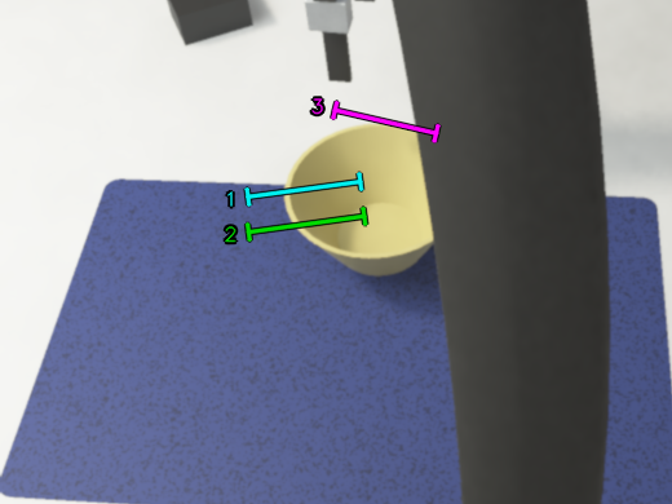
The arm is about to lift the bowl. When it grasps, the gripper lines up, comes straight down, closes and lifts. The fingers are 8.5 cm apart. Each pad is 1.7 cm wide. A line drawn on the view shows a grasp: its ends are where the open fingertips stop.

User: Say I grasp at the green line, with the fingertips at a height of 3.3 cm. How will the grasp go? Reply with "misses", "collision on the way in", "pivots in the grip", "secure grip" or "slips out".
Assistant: pivots in the grip
